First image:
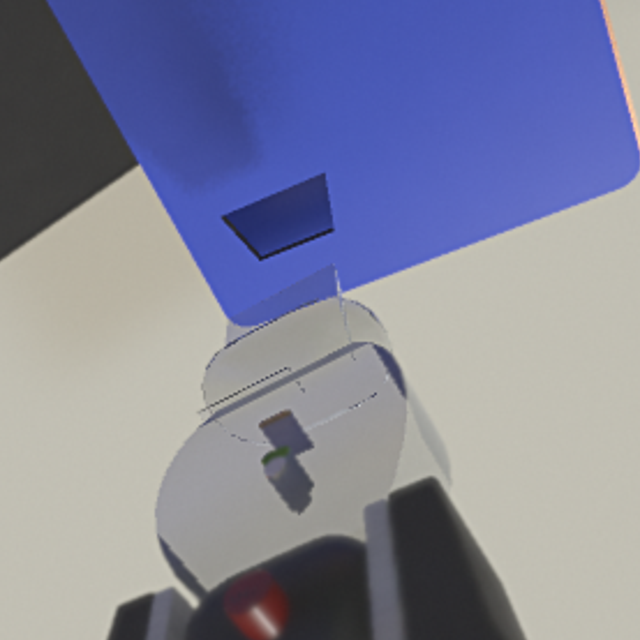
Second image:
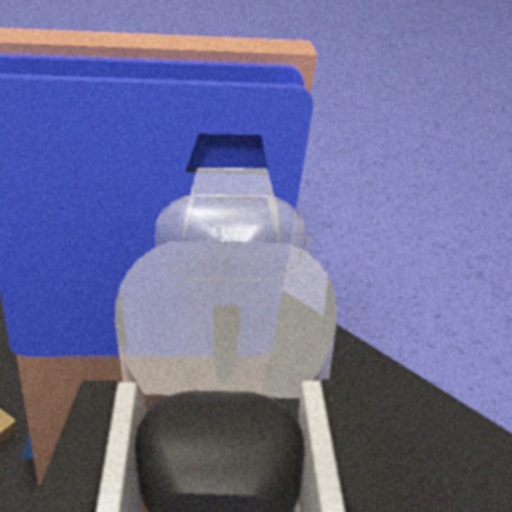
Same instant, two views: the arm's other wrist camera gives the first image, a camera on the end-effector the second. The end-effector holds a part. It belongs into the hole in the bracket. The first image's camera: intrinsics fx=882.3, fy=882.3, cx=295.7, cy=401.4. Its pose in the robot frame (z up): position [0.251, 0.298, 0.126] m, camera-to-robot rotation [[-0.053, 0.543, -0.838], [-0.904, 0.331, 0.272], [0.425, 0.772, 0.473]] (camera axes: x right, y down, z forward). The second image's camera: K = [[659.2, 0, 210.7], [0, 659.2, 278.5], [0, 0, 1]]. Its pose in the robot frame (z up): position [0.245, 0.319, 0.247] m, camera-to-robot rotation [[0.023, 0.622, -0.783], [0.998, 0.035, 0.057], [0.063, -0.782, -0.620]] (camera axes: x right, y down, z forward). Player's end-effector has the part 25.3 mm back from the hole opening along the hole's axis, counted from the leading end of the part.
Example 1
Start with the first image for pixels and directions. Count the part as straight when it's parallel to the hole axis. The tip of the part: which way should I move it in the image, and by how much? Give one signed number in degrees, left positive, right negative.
-6°
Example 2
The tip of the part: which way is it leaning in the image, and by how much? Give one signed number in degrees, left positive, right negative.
6°
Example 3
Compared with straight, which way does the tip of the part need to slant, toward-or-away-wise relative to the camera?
Toward the camera
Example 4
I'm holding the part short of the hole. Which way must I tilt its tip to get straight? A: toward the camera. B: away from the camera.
A
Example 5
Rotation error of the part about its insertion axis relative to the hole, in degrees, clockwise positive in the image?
-4
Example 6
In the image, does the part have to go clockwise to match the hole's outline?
Yes.
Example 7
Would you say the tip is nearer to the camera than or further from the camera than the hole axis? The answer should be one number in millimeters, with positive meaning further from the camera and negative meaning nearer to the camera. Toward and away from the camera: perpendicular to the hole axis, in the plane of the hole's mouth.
3
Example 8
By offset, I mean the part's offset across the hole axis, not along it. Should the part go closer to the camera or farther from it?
Closer
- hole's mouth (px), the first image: [284, 221]
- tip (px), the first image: [294, 313]
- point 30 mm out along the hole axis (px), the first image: [262, 300]
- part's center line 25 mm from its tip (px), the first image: [297, 398]
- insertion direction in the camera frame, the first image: [0.09, -0.56, 0.82]
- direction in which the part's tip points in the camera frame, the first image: [-0.02, -0.53, 0.85]
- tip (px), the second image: [232, 187]
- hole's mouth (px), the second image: [228, 154]
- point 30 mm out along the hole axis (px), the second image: [241, 225]
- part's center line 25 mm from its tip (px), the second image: [228, 260]
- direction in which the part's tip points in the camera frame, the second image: [0.05, -0.61, 0.79]
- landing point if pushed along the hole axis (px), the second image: [222, 131]
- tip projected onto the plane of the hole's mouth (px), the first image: [308, 245]
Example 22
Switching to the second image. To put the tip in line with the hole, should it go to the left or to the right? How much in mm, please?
0 mm
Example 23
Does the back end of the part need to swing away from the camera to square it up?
Yes
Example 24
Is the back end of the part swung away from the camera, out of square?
No
